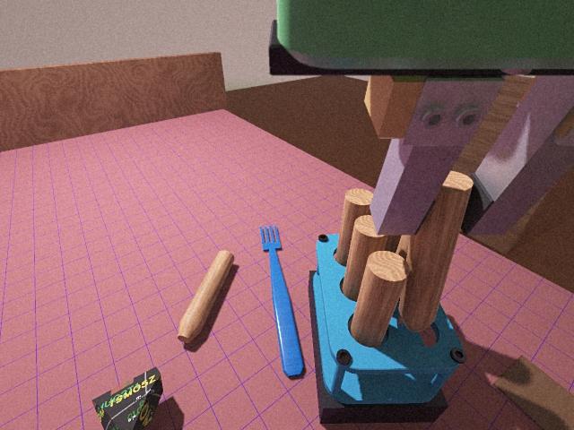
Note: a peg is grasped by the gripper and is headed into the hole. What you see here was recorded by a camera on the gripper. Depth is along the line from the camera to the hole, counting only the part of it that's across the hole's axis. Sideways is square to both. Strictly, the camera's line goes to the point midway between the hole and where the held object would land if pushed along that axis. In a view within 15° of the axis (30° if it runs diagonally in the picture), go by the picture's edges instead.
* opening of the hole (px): (417, 327)
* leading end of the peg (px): (414, 323)
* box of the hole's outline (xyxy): [396, 309, 439, 346]
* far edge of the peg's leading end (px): (417, 317)
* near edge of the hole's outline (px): (410, 342)
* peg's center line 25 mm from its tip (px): (420, 292)
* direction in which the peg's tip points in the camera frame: [0.12, 0.83, 0.55]
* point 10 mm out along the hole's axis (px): (423, 316)
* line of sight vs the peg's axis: 37.1°
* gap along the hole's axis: 1 mm
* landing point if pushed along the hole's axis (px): (413, 324)
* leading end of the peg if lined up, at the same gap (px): (418, 326)
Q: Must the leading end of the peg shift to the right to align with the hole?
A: yes
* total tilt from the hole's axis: 7.8°
